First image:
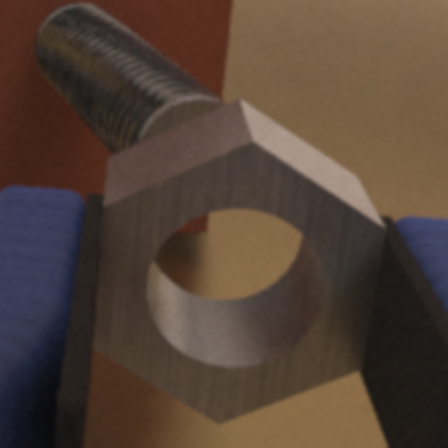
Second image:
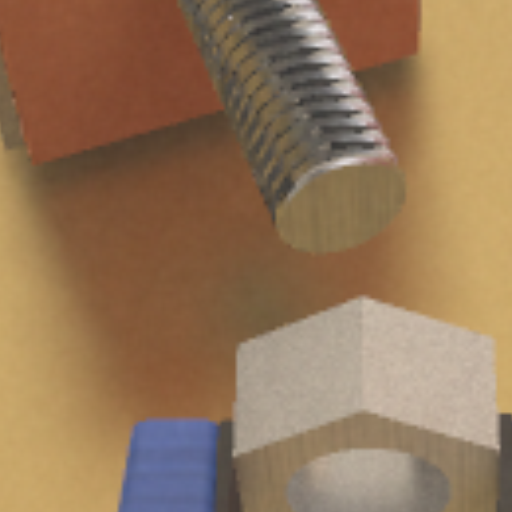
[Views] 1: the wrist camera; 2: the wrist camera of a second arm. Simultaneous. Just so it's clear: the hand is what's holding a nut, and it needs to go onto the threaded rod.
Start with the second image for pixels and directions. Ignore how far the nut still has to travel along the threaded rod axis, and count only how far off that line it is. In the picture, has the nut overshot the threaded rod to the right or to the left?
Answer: It has overshot to the left.
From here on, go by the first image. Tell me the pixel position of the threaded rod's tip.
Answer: (191, 153)
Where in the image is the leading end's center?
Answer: (224, 230)
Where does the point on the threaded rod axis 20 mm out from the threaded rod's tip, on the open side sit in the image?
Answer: (258, 216)
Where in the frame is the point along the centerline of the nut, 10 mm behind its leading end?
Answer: (231, 272)
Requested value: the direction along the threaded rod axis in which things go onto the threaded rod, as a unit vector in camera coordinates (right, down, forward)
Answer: [-0.28, -0.34, 0.90]
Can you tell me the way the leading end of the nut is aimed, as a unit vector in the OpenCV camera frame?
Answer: [0.05, -0.32, 0.95]
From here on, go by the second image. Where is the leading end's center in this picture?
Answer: (367, 381)
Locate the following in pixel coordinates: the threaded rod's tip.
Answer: (343, 208)
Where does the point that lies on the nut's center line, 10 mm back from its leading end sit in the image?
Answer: (368, 463)
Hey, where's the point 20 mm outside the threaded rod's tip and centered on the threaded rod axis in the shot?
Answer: (406, 346)
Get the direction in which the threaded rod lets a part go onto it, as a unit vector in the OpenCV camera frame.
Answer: [-0.31, -0.76, 0.56]
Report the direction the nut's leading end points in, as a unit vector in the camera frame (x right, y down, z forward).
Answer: [0.02, -0.81, 0.58]
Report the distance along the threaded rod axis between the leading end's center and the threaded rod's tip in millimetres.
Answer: 22.6 mm
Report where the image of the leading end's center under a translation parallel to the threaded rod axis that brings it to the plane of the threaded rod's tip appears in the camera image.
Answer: (298, 222)
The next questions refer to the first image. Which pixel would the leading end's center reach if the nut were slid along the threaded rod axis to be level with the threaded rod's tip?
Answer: (152, 155)
